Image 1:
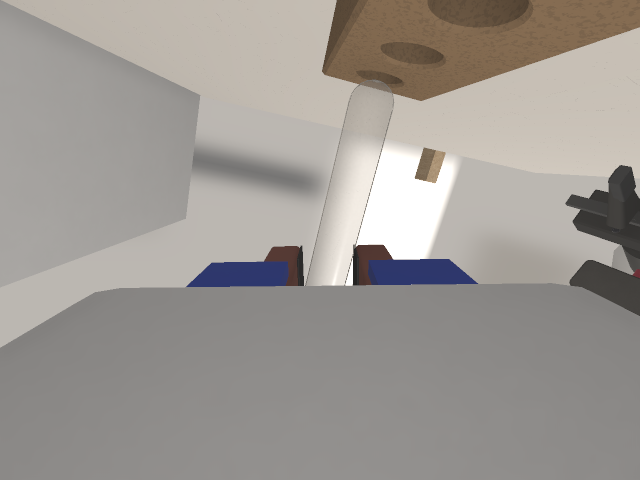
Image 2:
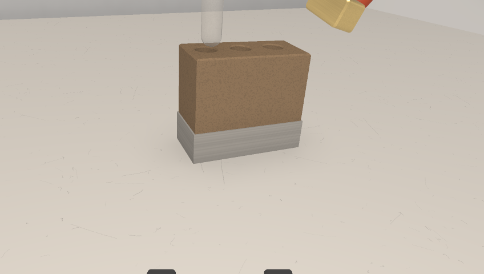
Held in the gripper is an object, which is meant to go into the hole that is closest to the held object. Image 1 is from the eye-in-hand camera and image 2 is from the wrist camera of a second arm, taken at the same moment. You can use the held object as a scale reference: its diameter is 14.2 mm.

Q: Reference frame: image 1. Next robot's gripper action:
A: Shift the object 4 mm to the far side. Then slide it straight in.
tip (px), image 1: (376, 81)
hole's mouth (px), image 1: (378, 79)
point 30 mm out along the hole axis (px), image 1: (354, 173)
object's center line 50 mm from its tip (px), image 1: (337, 235)
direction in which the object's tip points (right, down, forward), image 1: [0.22, -0.94, -0.26]
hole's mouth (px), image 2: (205, 49)
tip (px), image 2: (210, 46)
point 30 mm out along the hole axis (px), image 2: (207, 3)
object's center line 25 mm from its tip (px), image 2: (212, 8)
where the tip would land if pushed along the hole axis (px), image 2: (210, 48)
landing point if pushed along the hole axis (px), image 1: (378, 75)
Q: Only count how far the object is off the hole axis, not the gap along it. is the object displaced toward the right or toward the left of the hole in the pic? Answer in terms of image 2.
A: toward the right
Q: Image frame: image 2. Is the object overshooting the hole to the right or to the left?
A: right
